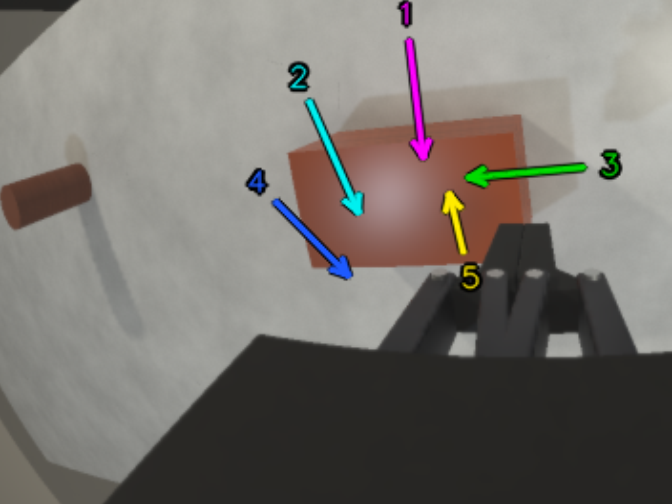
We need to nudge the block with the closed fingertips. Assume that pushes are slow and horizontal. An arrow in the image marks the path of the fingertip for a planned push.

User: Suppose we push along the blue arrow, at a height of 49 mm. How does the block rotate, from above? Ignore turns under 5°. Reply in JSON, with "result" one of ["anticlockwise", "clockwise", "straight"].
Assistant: {"result": "anticlockwise"}
